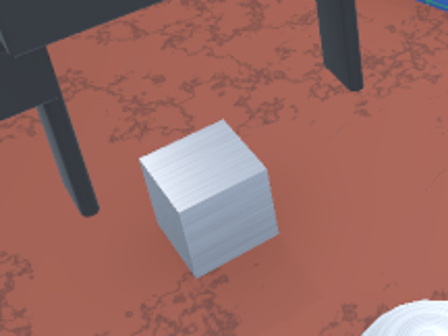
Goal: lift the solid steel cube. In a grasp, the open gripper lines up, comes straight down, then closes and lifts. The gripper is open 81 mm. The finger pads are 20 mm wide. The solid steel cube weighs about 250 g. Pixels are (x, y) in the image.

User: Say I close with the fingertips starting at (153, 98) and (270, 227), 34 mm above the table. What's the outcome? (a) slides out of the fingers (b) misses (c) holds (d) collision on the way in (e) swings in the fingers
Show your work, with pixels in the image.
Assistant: Way in: clear.
Between the pads: nothing. They close 2 mm short of it.
Answer: b
